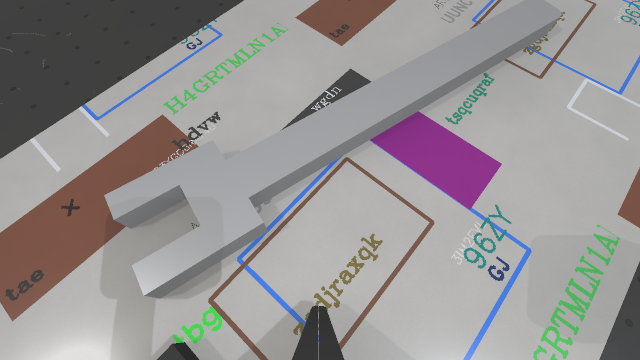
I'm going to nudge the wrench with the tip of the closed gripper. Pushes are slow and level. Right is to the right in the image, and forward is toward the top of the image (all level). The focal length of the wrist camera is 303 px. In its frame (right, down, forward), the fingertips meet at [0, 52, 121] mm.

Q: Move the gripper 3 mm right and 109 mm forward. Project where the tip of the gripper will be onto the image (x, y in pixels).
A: [325, 96]

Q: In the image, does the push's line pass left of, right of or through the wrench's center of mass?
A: Left of it

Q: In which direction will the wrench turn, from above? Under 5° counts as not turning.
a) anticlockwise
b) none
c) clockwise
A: c
